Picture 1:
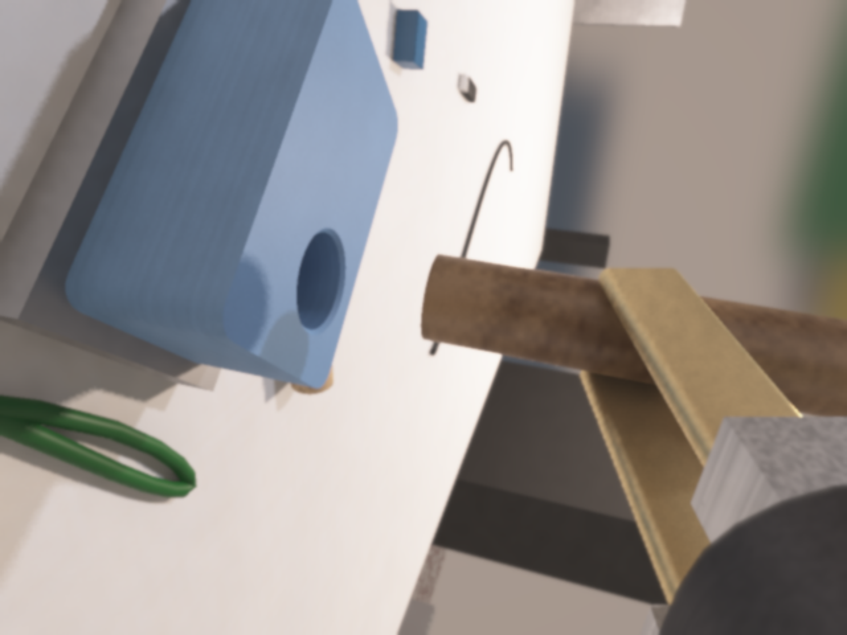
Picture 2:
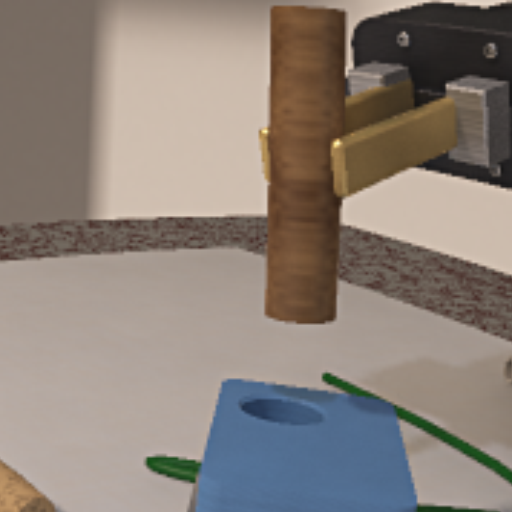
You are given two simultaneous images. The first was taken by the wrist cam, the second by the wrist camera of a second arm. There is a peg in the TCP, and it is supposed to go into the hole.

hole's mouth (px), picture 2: (283, 408)
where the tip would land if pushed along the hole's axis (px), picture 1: (320, 279)
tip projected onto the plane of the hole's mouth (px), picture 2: (288, 409)
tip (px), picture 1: (432, 296)
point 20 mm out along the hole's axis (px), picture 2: (290, 346)
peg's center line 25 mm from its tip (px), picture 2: (303, 233)
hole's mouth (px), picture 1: (323, 282)
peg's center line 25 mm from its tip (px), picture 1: (534, 315)
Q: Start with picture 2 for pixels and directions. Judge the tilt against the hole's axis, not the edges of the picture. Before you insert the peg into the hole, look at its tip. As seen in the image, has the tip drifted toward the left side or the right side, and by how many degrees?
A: The right side, 4 degrees
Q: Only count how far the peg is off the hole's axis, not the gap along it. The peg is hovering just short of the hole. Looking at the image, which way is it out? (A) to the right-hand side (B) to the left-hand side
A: A
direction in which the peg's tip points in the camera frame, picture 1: [-0.96, -0.18, 0.19]
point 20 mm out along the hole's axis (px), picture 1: (395, 293)
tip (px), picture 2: (300, 315)
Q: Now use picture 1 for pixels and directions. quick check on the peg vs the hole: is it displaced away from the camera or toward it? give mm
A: toward the camera, 1.7 mm
